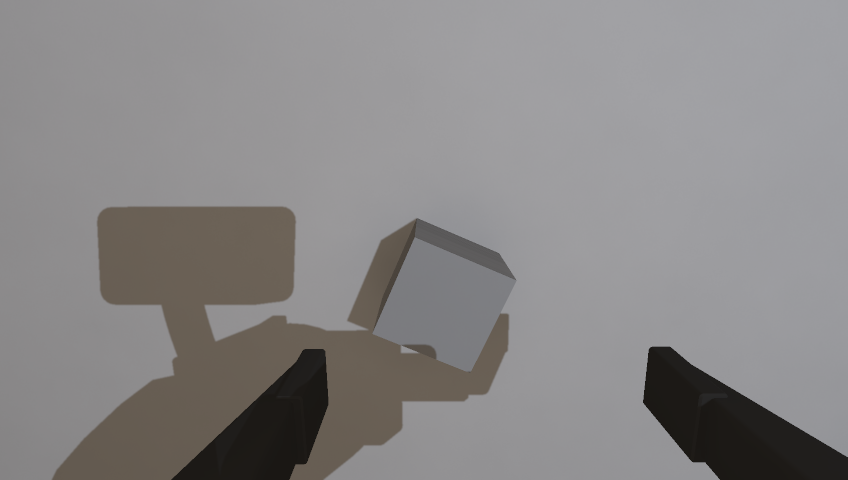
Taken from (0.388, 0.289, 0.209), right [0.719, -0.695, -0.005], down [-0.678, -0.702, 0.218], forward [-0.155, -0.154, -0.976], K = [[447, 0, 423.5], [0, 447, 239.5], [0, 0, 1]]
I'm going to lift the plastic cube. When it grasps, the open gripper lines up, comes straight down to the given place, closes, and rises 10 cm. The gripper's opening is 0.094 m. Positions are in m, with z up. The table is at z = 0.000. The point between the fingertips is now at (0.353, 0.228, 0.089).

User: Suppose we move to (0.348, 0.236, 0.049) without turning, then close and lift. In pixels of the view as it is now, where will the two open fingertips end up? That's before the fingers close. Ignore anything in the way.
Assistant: (325, 317) and (571, 315)

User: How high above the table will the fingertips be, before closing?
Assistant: 0.049 m

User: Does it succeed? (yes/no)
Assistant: no
